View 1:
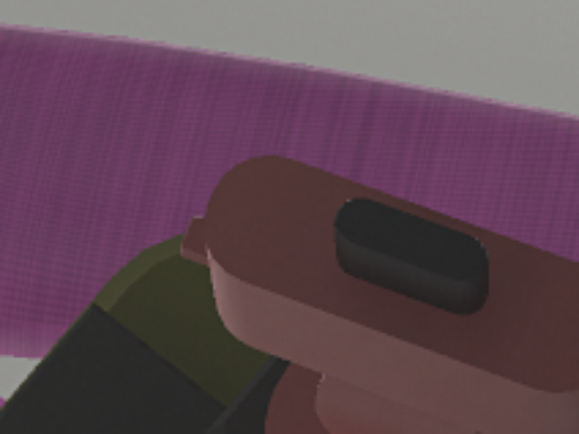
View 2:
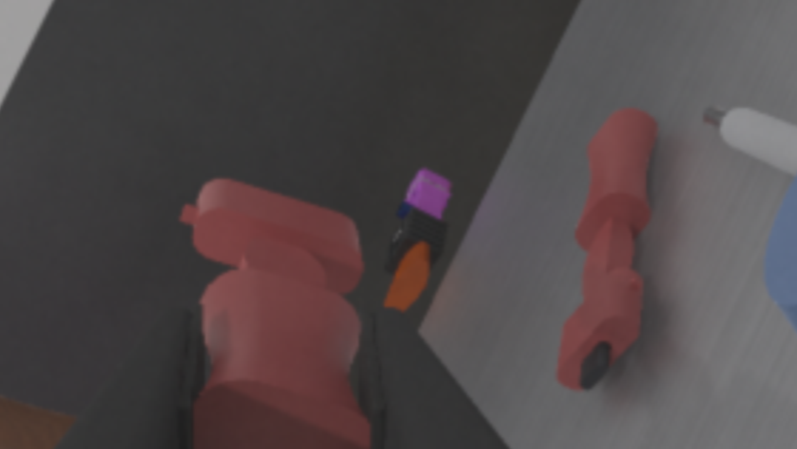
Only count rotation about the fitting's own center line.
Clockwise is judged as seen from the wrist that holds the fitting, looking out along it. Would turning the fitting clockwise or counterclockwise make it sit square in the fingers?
counterclockwise
